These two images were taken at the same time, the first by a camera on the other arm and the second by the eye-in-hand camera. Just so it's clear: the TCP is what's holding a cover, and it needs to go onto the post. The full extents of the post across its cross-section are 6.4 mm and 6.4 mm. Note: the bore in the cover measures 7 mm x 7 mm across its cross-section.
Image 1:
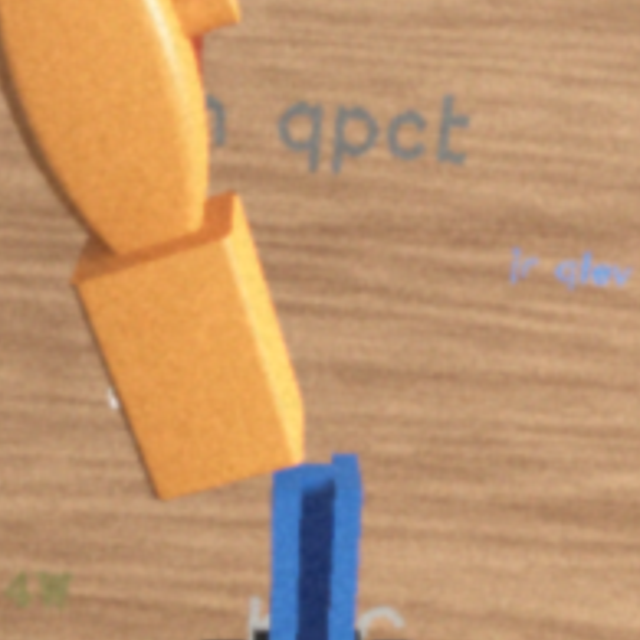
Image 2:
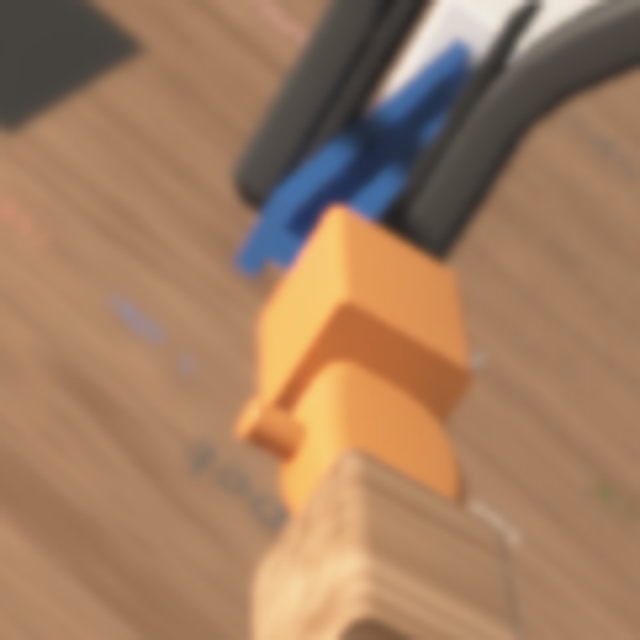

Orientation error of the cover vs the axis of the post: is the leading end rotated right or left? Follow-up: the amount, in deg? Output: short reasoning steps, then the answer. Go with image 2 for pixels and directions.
Leading end at x=359, y=300
30 mm back along its center line: x=374, y=499
If it were straight, that would be at x=244, y=430
The difference has a component of 124.2 px right
At about 15.48 px/mm, that's 124.2 / 15.48 = 8.0 mm
Its rear end leans asin(8.0 / 30) = 15° that way, so its leading end points left
=> 15° left
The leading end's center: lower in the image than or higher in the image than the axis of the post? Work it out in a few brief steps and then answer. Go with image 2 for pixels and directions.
Leading end at x=359, y=300, post at x=289, y=252
Gap along the axis ≈ 1.8 mm
Pushed straight on, it lands at x=365, y=293
Its miss has a component of 35.4 px down in the image
Scale that way ≈ 13.44 px/mm
Offset = 35.4 / 13.44 = 2.6 mm
=> lower
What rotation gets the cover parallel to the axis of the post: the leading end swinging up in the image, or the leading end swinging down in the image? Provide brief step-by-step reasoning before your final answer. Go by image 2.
Leading end at x=359, y=300
30 mm back along its center line: x=374, y=499
If it were straight, that would be at x=244, y=430
The difference has a component of 65.9 px down in the image
At about 15.32 px/mm, that's 65.9 / 15.32 = 4.3 mm
Its rear end leans asin(4.3 / 30) = 8° that way, so its leading end points up in the image
=> down
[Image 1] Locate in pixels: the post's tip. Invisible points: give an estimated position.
x=316, y=470
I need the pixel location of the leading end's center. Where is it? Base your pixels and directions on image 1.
x=230, y=451
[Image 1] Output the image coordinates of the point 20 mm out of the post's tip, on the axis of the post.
x=326, y=192
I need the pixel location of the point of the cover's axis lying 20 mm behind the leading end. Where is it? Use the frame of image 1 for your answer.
x=136, y=180
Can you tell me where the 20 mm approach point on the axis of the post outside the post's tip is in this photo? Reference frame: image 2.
x=210, y=328
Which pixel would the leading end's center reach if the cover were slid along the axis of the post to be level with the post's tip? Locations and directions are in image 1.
x=230, y=474
